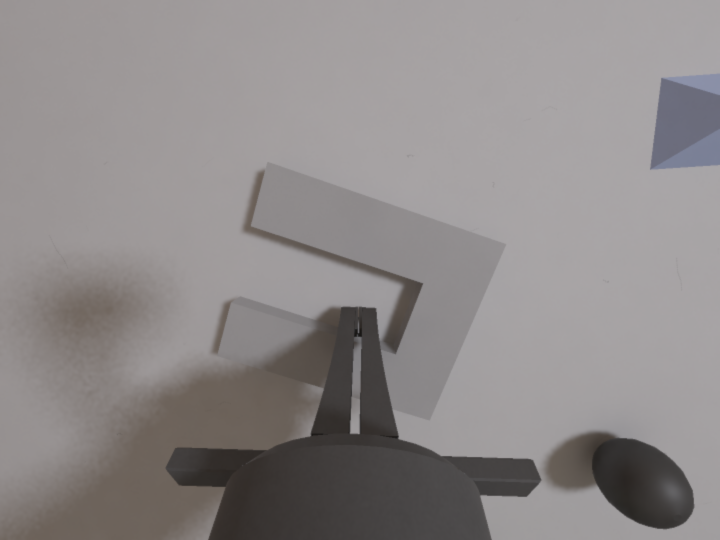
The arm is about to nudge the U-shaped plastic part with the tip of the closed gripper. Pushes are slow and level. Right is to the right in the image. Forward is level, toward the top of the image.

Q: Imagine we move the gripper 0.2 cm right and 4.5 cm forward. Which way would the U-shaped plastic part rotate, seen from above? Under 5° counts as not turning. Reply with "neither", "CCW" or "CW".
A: neither

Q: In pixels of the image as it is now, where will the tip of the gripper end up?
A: (363, 216)
